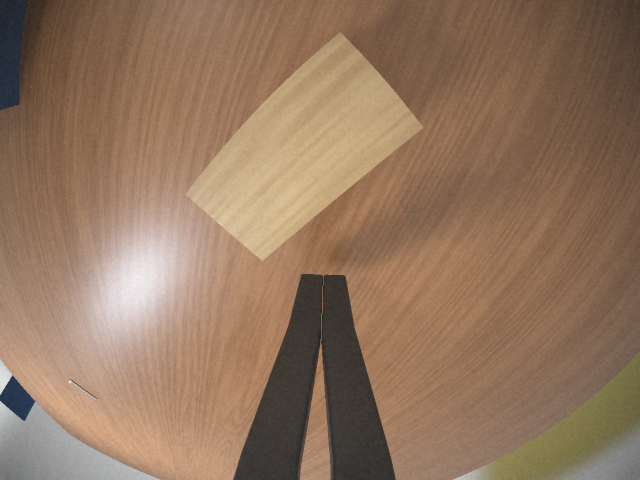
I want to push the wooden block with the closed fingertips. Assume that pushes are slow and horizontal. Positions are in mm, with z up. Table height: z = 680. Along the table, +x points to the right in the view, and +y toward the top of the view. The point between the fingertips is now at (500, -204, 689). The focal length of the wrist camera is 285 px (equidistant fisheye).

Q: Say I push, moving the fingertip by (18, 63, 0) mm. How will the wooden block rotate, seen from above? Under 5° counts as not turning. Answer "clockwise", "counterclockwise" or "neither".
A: counterclockwise
